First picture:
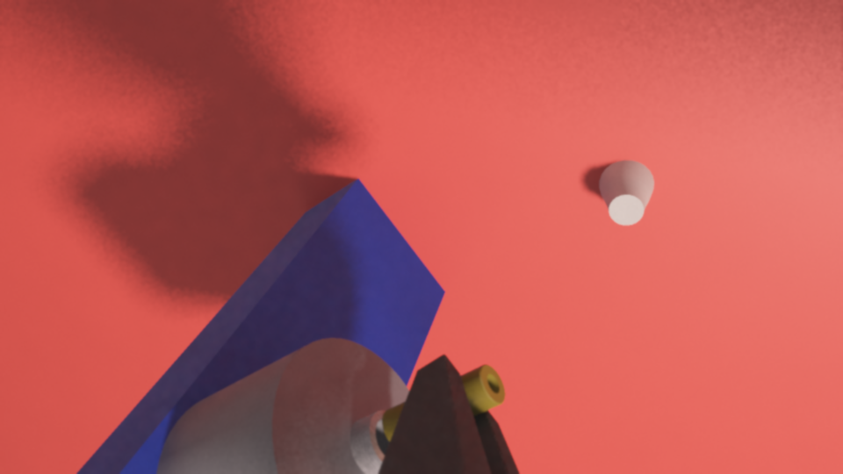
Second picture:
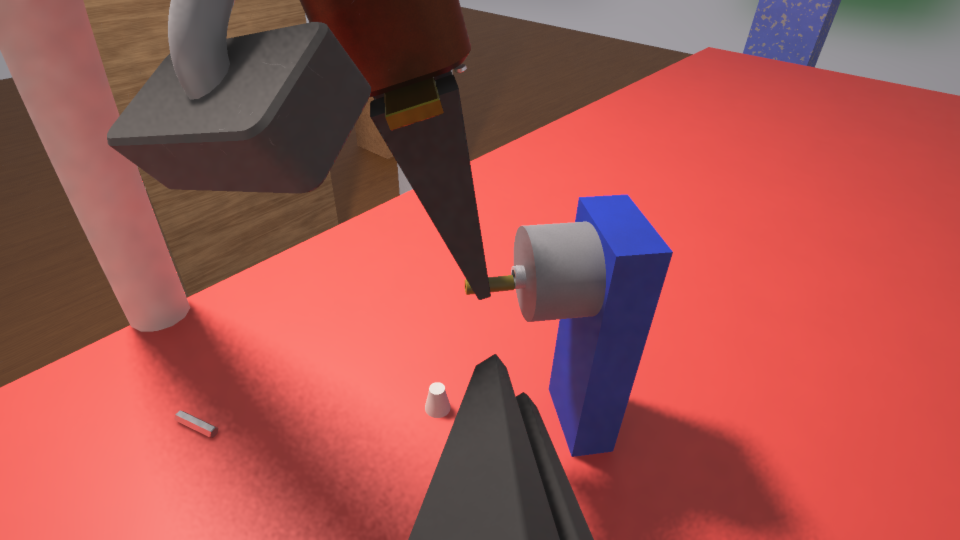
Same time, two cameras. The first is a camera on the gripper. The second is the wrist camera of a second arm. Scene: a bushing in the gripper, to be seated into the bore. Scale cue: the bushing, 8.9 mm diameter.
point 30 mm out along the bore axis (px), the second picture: (461, 281)
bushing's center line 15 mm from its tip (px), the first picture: (446, 404)
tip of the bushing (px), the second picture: (512, 282)
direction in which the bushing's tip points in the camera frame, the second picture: [0.98, -0.10, 0.16]
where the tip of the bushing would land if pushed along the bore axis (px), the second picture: (513, 282)
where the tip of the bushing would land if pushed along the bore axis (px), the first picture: (394, 428)
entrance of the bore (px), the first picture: (389, 439)
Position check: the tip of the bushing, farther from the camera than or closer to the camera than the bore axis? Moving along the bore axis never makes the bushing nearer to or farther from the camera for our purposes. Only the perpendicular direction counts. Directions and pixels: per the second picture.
farther
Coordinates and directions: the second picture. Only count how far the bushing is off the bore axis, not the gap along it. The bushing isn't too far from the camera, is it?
Yes, it is.
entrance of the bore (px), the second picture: (513, 277)
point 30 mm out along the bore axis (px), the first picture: (501, 394)
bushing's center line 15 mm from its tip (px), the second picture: (487, 285)
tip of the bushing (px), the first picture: (395, 428)
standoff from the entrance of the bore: 0.3 mm
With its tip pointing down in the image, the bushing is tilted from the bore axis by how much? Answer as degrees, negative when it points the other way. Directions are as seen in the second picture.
-1
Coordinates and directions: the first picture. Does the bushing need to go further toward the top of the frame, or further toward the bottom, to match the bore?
Further toward the bottom
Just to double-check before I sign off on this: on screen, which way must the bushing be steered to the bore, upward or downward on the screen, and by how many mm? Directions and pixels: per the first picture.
Downward, 1.9 mm
